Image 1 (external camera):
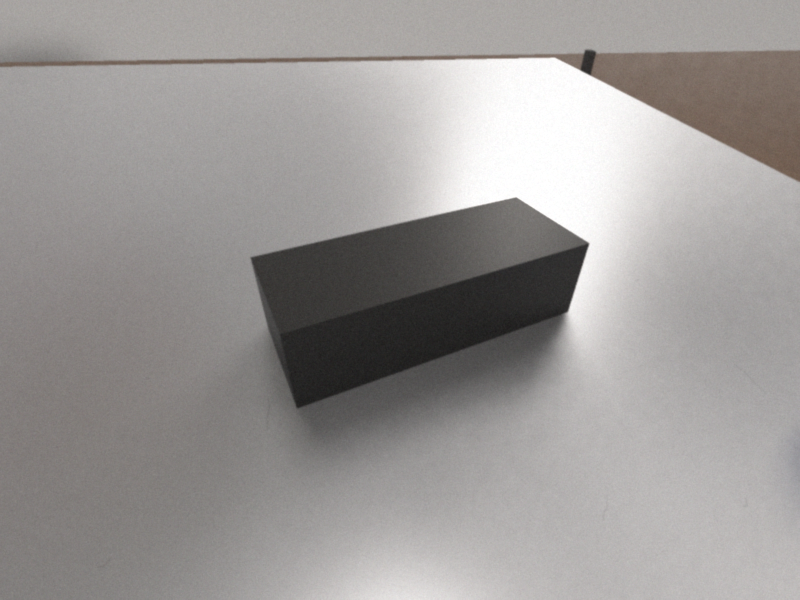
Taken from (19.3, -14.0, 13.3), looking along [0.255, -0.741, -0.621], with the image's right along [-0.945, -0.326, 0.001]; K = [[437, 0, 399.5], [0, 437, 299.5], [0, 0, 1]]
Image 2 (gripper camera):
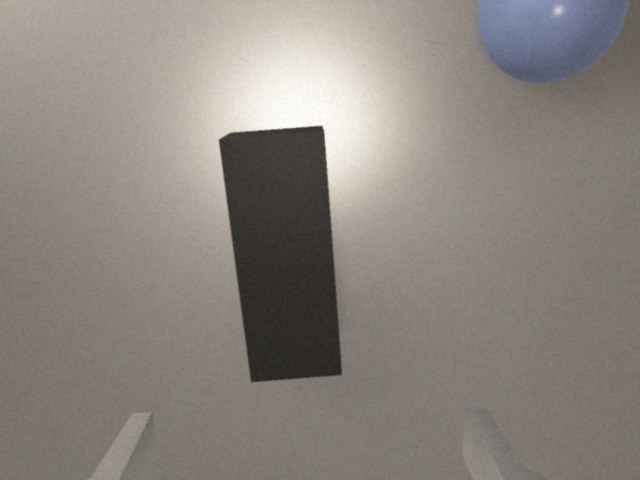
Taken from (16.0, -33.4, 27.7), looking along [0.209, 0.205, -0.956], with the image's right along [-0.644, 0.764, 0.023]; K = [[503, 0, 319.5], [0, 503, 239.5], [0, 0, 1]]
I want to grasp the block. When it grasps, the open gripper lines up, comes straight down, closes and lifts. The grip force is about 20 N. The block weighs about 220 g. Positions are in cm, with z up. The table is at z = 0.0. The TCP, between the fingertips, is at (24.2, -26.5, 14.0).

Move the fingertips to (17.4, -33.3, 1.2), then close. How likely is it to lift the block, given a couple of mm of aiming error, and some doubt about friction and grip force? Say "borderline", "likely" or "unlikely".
unlikely

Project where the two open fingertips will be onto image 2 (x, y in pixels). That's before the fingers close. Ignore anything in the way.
(193, 111) and (389, 111)

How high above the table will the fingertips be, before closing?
1.2 cm
